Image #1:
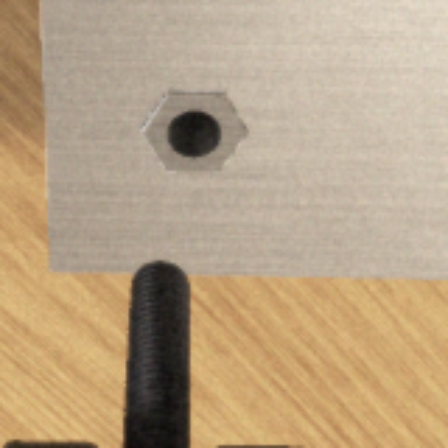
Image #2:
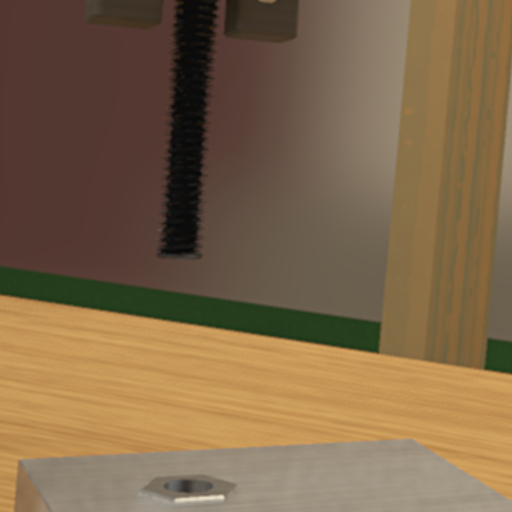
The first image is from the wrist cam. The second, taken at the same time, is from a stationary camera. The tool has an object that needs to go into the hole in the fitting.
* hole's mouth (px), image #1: (194, 134)
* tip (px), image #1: (160, 284)
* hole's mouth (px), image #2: (188, 486)
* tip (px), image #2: (179, 258)
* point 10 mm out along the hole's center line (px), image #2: (194, 428)
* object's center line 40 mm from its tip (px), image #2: (195, 23)
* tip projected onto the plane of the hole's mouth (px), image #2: (158, 485)
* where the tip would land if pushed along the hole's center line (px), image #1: (163, 126)

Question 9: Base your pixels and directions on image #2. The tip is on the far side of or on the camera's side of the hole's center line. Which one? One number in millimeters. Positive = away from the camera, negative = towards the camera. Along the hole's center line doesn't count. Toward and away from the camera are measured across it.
0.0

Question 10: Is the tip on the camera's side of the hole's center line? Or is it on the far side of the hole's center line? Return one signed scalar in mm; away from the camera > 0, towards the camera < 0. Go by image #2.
0.0

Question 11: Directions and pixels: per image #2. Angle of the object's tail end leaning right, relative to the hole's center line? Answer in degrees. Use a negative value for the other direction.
-1.1

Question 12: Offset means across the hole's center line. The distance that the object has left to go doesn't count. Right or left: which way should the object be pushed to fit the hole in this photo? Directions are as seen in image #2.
It should be pushed to the right.

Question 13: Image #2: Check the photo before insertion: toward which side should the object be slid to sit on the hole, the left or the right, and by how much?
The right, 4.9 mm

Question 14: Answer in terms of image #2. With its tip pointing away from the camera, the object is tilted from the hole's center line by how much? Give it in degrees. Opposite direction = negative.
-3.4

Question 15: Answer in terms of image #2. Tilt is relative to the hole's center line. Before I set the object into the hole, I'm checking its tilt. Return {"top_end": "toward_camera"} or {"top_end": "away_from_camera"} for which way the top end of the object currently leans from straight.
{"top_end": "away_from_camera"}

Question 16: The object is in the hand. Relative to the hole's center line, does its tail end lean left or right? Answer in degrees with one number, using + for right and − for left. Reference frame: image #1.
-0.1
